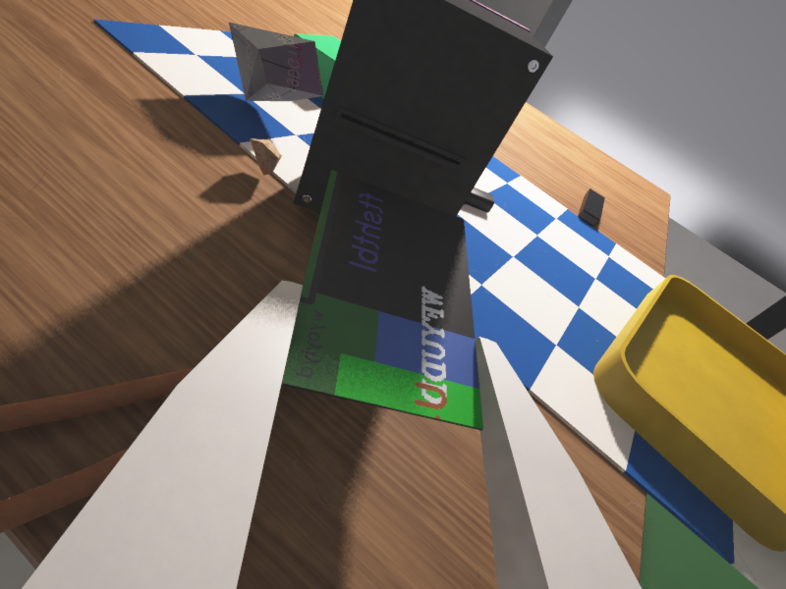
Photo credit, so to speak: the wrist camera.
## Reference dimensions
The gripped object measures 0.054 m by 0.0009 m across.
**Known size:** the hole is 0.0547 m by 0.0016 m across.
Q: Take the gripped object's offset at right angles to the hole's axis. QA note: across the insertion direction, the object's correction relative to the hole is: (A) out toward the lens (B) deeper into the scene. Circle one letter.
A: A
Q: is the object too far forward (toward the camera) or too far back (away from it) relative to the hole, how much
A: too far back, 6 mm
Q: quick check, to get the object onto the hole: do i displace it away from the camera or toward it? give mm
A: toward the camera, 6 mm
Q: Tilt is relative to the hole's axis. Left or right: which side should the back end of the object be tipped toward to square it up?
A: Right
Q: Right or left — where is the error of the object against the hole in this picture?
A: Left
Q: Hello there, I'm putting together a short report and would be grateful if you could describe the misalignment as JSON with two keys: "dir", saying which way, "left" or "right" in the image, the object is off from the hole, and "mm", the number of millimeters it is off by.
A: {"dir": "left", "mm": 2}
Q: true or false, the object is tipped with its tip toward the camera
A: true
